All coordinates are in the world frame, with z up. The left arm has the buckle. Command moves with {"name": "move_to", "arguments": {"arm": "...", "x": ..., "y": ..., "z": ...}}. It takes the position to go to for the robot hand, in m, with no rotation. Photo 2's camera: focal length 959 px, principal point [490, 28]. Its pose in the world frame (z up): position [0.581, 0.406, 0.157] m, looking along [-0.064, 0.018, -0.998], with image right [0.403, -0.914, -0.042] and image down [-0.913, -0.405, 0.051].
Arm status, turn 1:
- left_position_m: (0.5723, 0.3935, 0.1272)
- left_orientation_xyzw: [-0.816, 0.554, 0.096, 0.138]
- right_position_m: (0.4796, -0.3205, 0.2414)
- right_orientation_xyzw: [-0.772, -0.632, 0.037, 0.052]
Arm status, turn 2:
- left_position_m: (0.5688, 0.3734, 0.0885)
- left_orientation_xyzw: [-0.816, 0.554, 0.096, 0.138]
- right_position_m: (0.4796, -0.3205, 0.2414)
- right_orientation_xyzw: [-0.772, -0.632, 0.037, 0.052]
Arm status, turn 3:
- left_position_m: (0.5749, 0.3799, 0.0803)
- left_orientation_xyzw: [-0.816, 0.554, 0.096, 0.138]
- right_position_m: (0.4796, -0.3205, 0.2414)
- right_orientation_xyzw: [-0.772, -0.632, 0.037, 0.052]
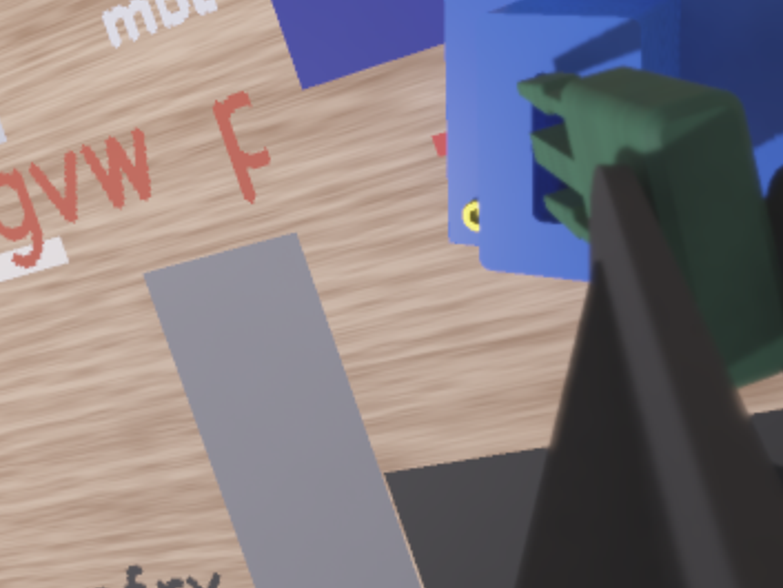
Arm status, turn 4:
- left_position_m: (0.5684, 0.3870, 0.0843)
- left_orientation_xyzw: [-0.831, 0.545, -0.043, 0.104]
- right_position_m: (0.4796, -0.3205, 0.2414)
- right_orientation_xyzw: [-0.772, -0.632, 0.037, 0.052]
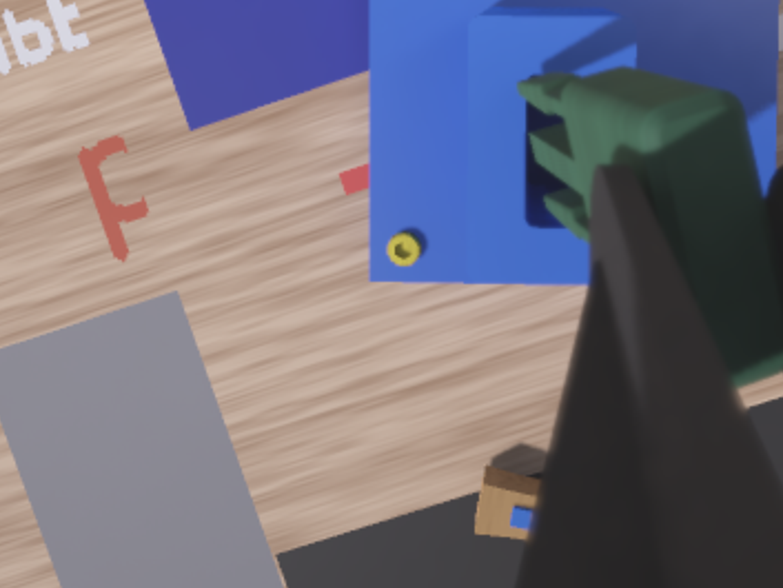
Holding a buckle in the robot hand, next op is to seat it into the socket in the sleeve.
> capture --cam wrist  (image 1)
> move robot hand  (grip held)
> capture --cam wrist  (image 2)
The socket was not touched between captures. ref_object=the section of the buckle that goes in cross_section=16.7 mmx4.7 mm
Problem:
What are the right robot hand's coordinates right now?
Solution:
(0.4796, -0.3205, 0.2414)
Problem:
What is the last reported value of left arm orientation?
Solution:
[-0.831, 0.545, -0.043, 0.104]
